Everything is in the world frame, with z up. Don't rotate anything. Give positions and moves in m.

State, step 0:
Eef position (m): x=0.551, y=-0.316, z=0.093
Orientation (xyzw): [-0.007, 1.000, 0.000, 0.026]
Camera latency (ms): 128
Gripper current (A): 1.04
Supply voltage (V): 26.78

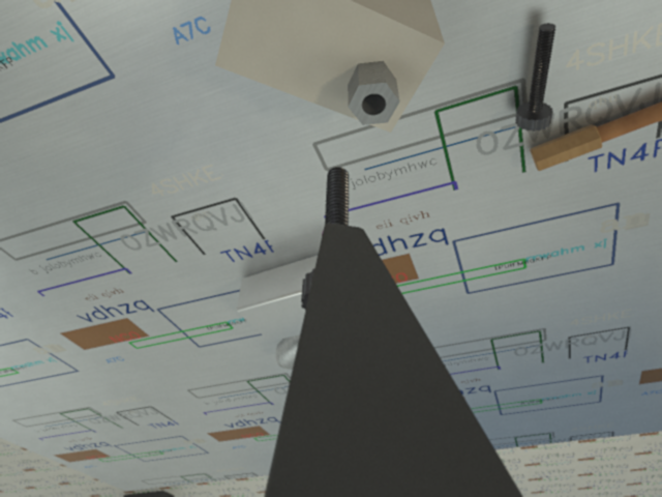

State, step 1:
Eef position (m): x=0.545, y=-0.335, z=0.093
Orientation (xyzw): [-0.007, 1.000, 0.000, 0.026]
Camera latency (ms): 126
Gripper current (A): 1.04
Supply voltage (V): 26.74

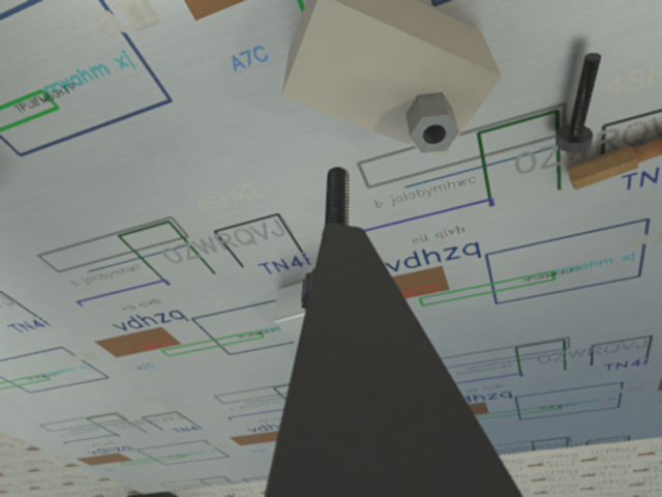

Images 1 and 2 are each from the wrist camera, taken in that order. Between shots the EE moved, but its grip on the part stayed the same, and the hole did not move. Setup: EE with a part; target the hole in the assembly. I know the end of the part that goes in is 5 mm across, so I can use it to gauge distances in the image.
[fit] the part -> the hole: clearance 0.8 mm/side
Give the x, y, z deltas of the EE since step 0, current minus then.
x=-0.006, y=-0.019, z=0.000
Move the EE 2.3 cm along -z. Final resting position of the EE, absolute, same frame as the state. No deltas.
x=0.545, y=-0.335, z=0.070
